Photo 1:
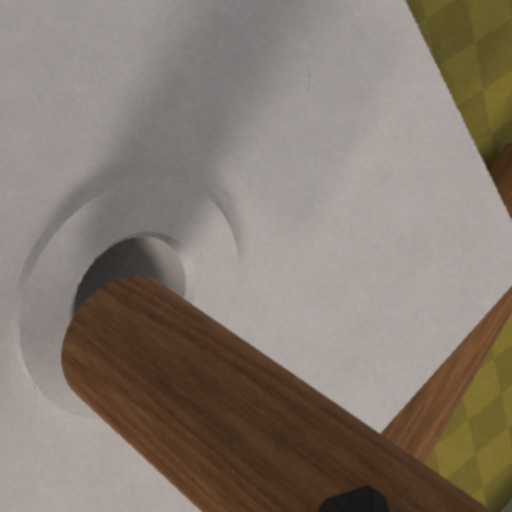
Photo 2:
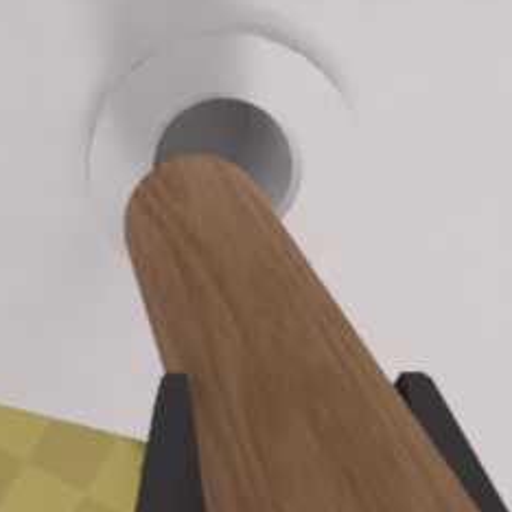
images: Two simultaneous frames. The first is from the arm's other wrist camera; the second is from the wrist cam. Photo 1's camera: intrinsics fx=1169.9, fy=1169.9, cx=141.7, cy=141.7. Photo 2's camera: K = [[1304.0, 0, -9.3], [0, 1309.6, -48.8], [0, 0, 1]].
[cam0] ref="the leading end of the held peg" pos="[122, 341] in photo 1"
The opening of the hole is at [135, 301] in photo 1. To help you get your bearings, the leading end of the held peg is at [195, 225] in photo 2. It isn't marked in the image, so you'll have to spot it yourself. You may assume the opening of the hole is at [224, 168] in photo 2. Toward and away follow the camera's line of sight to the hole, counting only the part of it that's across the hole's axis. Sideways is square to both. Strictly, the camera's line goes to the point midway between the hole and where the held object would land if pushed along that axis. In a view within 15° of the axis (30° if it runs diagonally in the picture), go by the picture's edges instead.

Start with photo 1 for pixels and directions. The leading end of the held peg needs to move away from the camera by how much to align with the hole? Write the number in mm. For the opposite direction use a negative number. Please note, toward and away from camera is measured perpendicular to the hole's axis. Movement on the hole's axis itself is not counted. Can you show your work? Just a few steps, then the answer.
Photo 1: tip at [122, 341], hole at [135, 301]
Photo 2: tip at [195, 225], hole at [224, 168]
Let g be the gap along the axis, d the offset away from photo 1's camera, and s the offset downward in photo 1
s ≈ 4.7 mm
In photo 1 it looks 1.6 mm out along the axis: 0.64 g + 0.77 d - 0.02 s = 1.6
In photo 2 it looks -6.1 mm across the axis (right is positive): 0.79 d - 0.61 s = -6.1
Solving: g = 7.6 mm, d = -4.1 mm
So: +4.1
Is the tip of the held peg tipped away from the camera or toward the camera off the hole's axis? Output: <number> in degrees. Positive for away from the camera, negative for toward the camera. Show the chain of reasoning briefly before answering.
Tip at [122, 341]
30 mm back along its center line: [281, 468]
If it were straight, that would be at [282, 468]
The difference has a component of 0.5 px toward the camera
At about 6.9 px/mm, that's 0.5 / 6.9 = 0.1 mm
Its tail end leans asin(0.1 / 30) = 0° that way
So: 0
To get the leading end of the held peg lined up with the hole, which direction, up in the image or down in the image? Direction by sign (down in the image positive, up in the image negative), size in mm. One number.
-4.7
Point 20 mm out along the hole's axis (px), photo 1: [228, 370]
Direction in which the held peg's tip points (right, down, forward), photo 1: [-0.52, -0.27, 0.81]
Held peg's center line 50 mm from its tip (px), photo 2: [303, 450]
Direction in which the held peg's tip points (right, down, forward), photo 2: [0.00, -0.12, 0.99]
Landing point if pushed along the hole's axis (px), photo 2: [185, 204]
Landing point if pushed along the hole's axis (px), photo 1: [91, 316]
